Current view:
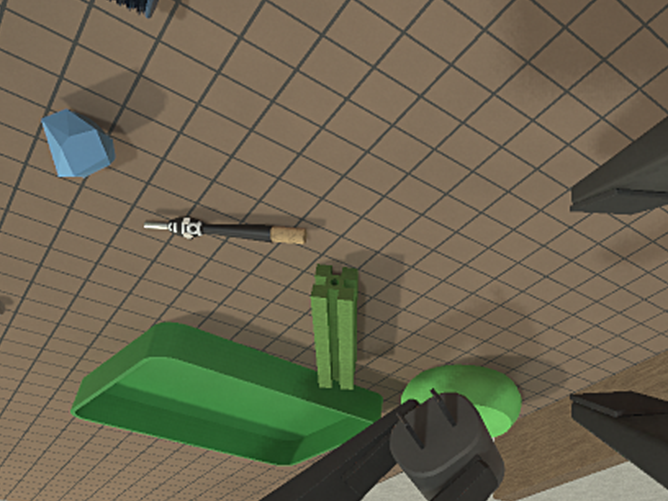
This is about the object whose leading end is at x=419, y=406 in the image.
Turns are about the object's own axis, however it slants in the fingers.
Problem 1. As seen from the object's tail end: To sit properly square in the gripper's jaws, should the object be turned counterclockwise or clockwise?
clockwise

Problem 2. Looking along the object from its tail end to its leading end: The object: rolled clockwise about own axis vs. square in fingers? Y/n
no
